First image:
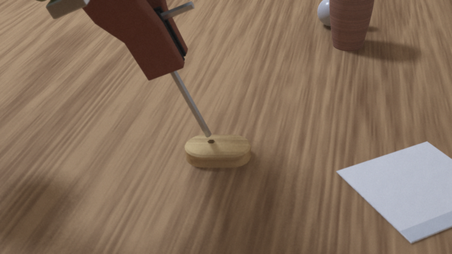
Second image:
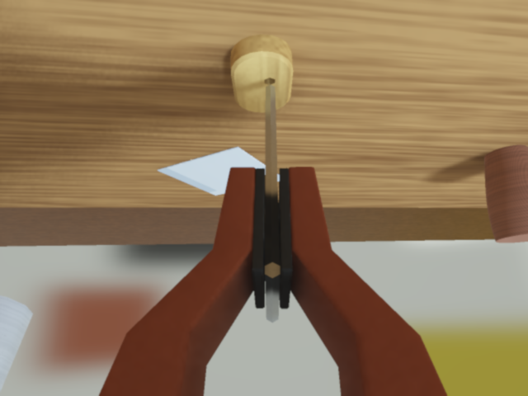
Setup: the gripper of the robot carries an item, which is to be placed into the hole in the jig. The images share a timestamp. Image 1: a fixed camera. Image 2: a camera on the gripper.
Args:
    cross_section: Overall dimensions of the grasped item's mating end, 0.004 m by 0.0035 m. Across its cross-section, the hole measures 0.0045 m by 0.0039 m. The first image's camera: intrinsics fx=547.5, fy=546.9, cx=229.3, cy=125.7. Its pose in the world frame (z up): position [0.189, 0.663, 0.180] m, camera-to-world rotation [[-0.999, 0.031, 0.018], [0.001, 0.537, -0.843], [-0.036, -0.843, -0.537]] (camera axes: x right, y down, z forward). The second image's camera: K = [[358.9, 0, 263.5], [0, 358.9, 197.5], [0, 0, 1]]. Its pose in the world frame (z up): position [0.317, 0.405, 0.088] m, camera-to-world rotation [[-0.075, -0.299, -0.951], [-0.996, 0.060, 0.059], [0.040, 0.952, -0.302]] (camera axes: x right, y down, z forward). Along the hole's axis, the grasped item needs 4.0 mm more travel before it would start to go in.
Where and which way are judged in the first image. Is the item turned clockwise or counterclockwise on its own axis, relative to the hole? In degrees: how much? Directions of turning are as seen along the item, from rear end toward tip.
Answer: Hard to tell from this view: probably between 8° clockwise and 25° counterclockwise. A closer look or another angle would help.

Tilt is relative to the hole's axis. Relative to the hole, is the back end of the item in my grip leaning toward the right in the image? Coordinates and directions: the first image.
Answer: No

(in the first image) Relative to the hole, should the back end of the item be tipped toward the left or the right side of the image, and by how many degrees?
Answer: Toward the right side, 22 degrees

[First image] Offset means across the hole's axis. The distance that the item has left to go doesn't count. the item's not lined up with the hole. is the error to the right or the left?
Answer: to the left
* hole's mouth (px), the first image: x=211, y=141
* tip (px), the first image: x=208, y=135
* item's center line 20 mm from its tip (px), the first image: x=193, y=107
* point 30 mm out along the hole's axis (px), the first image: x=208, y=95
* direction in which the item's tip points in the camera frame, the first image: [0.40, 0.76, 0.50]
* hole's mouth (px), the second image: x=269, y=81
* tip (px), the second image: x=270, y=88
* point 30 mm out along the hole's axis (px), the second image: x=273, y=156
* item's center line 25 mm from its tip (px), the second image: x=270, y=135
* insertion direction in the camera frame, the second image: [-0.04, -0.95, 0.30]
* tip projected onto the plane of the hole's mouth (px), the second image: x=269, y=79
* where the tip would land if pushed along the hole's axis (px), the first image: x=209, y=141

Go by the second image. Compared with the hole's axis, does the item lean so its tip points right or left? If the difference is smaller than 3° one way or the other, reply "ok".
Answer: ok

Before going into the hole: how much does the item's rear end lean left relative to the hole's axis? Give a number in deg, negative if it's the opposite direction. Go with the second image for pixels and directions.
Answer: 1
